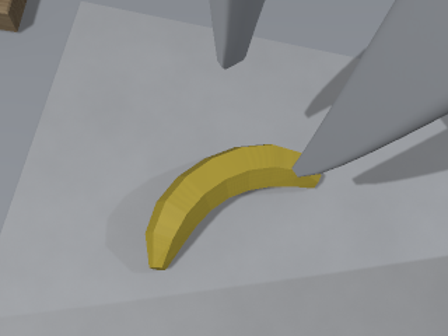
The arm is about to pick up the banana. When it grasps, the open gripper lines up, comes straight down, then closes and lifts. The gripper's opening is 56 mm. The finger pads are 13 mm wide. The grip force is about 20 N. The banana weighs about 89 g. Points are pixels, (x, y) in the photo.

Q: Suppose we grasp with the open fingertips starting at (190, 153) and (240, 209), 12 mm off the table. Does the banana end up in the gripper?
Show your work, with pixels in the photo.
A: Way in: clear.
The fingers overlap it by 18 mm from their tips.
Width at the pads: 36 mm
Once gripped, the pads press on it about 10° from head-on.
Weight: about 89 g
Center of mass: (221, 188), 8 mm horizontally from the middle of where it's gripped
The pads can hold that.
Answer: Yes.
